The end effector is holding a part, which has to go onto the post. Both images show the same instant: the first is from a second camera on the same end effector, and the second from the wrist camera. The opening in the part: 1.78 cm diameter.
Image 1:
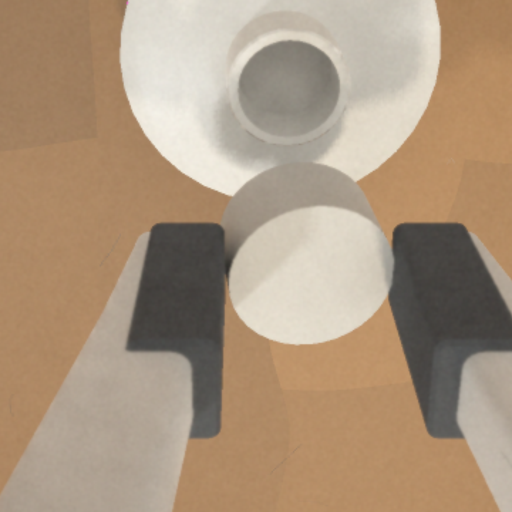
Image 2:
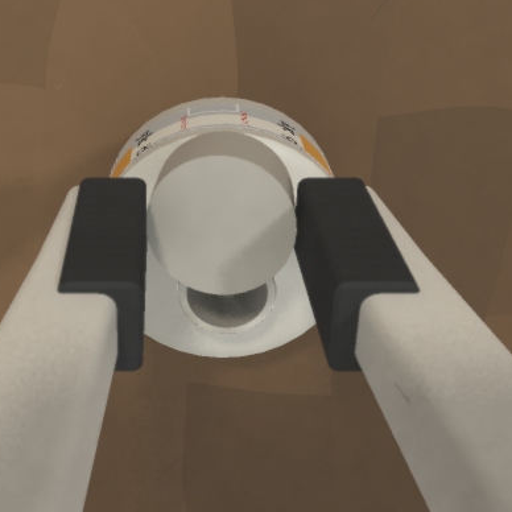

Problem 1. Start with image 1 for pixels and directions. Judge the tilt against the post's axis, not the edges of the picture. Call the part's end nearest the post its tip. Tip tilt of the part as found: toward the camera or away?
As found, the tip is tilted 5° toward the camera.
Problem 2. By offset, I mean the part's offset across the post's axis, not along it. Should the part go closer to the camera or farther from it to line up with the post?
Closer
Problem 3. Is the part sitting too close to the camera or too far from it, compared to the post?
Too far
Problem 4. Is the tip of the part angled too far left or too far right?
Too far left
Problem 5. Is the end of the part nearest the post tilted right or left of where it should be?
left
